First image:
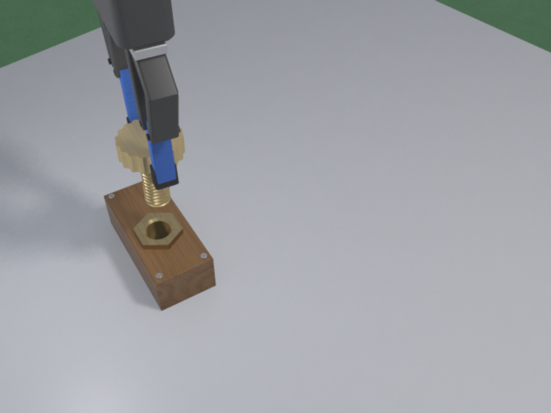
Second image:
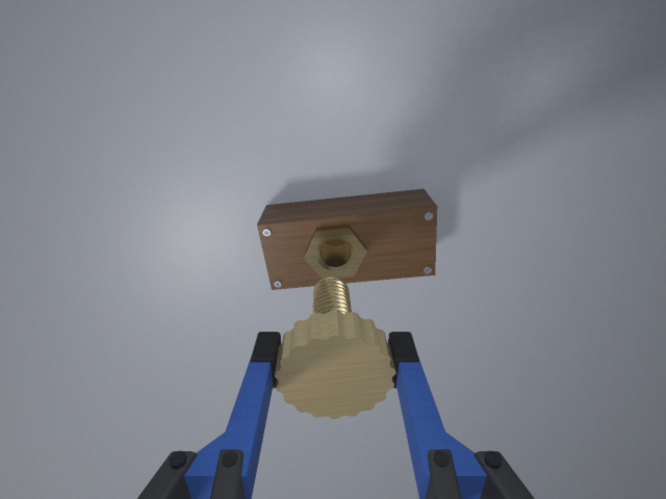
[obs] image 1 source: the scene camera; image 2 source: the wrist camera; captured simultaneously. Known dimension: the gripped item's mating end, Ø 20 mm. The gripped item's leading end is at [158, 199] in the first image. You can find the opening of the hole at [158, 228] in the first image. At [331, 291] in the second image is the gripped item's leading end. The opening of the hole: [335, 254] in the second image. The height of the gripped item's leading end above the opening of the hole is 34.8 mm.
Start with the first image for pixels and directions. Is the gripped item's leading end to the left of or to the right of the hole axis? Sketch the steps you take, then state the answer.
Tip at [158, 199], hole at [158, 228]
Gap along the axis ≈ 34.8 mm
Pushed straight in, it lands at [163, 229]
Its miss has a component of 5.5 px to the right
Scale that way ≈ 1.25 px/mm
Offset = 5.5 / 1.25 = 4.4 mm
So: Right

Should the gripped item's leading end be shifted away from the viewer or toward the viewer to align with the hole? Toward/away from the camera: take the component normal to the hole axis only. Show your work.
The first image: tip at [158, 199], hole at [158, 228]
The second image: tip at [331, 291], hole at [335, 254]
Let g be the gap along the axis, d the offset away from the first image's camera, and s the offset to the right in the first image
s ≈ 4.4 mm
In the first image it looks 22.2 mm out along the axis: 0.68 g + 0.73 d = 22.2
In the second image it looks -2.7 mm across the axis (right is positive): 0.98 d - 0.19 s = -2.7
Solving: g = 34.7 mm, d = -1.9 mm
So: Away

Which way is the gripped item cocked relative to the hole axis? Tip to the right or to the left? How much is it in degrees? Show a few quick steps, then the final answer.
Tip at [158, 199]
10 mm back along its center line: [156, 189]
If it were straight, that would be at [156, 189]
The difference has a component of 0.4 px to the right
At about 1.34 px/mm, that's 0.4 / 1.34 = 0.3 mm
Its tail end leans asin(0.3 / 10) = 2° that way, so its tip points to the left
So: 2° left
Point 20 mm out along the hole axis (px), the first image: [154, 211]
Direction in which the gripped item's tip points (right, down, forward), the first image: [-0.03, 0.72, 0.69]
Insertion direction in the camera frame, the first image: [-0.01, 0.69, 0.72]
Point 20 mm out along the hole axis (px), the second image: [335, 270]
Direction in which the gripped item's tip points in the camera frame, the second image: [-0.03, -0.49, 0.87]
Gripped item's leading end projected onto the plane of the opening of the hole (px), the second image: [331, 260]
